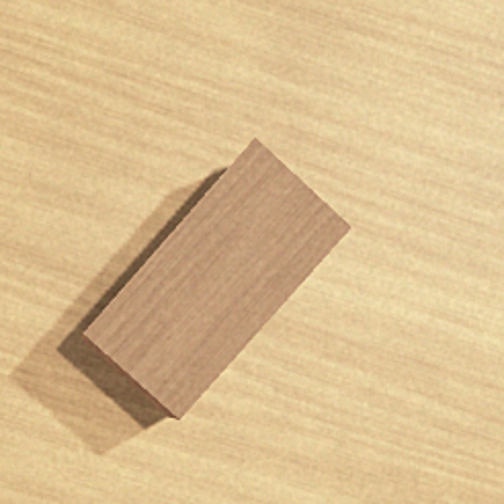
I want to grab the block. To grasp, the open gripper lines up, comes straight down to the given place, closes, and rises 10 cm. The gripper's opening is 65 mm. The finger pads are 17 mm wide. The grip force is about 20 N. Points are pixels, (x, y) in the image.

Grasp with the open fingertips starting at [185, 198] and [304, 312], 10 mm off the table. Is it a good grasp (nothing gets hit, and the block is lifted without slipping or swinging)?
Yes.
